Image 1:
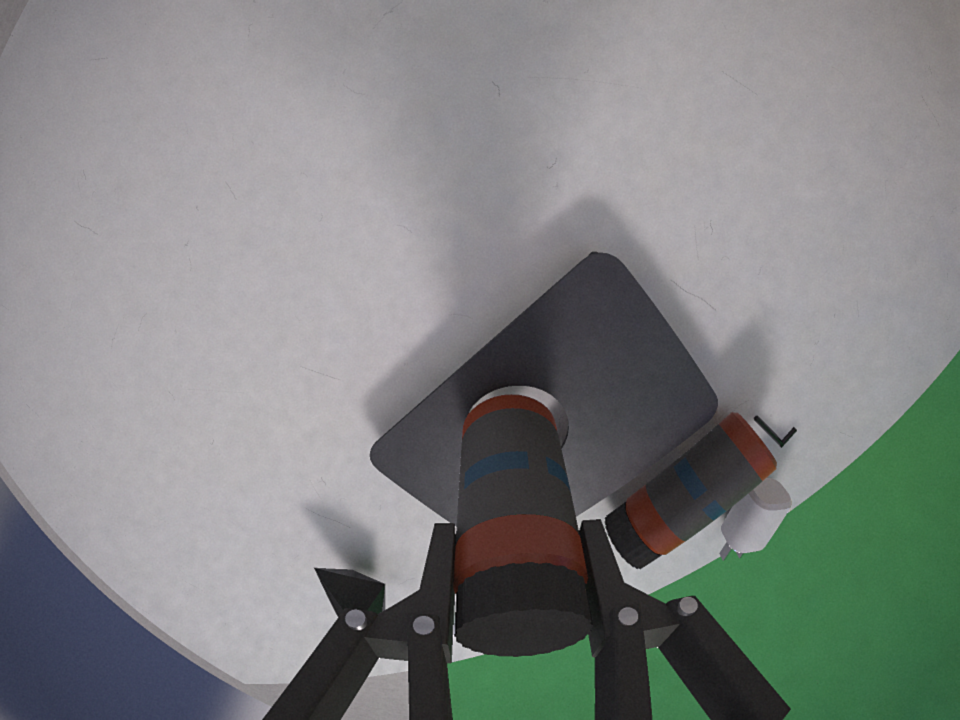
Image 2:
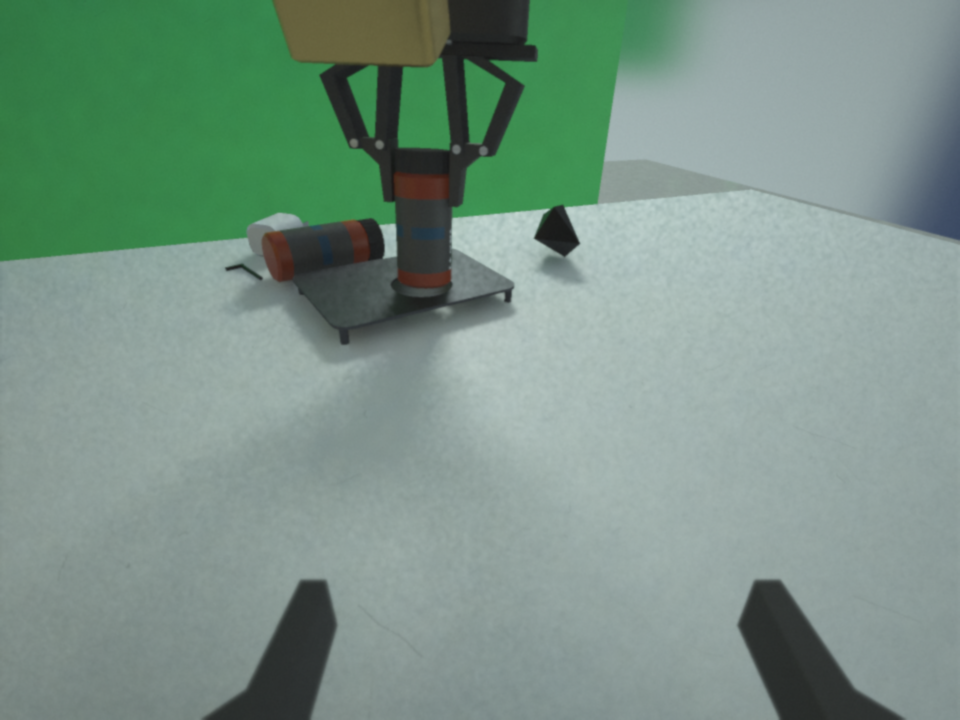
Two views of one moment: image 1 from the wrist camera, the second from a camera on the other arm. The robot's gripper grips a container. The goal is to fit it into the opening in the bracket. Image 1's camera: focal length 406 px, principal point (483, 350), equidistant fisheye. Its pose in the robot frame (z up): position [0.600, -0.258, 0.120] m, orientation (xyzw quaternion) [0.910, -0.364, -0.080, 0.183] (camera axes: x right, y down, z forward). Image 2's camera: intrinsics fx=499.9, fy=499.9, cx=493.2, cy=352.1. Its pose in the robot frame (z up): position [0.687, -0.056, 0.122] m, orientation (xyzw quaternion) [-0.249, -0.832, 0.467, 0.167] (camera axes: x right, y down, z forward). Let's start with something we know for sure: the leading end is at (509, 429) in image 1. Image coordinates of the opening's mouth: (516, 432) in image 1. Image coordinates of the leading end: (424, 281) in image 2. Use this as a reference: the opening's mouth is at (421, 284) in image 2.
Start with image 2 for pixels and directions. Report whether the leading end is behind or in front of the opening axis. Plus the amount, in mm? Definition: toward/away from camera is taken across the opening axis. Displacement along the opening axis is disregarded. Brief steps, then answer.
Image 2: leading end at (424, 281), opening at (421, 284)
Image 1: leading end at (509, 429), opening at (516, 432)
Let g be the gap along the axis, d the offset away from image 2's camera, and s the offset to the right in image 2
s ≈ 1.9 mm
In image 2 it looks 1.6 mm out along the axis: 0.92 g + 0.39 d = 1.6
In image 1 it looks -1.4 mm out along the axis: 0.57 g + 0.81 d + 0.13 s = -1.4
Solving: g = 3.7 mm, d = -4.6 mm
Answer: In front, 4.6 mm

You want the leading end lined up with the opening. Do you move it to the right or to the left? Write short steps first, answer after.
Leading end at (424, 281), opening at (421, 284)
Gap along the axis ≈ 3.8 mm
Pushed straight in, it lands at (424, 286)
Its miss has a component of 2.9 px to the right
Scale that way ≈ 1.55 px/mm
Offset = 2.9 / 1.55 = 1.9 mm
Answer: Left

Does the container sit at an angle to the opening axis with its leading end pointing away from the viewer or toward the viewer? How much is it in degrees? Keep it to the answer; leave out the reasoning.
Toward, 5°

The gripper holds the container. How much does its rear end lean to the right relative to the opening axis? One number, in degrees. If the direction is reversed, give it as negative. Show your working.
Leading end at (424, 281)
50 mm back along its center line: (423, 200)
If it were straight, that would be at (422, 202)
The difference has a component of 1.2 px to the right
At about 1.7 px/mm, that's 1.2 / 1.7 = 0.7 mm
Its rear end leans asin(0.7 / 50) = 1° that way, so its leading end points to the left
Answer: 1
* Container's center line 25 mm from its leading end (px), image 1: (513, 478)
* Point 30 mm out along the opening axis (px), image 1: (521, 484)
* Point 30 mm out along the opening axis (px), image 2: (420, 239)
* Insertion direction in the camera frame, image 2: [-0.05, 0.86, 0.51]
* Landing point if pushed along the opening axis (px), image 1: (508, 423)

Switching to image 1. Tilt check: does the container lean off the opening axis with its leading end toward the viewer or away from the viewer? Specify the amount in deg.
Toward, 6°

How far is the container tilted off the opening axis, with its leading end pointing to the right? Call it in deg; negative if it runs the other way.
0
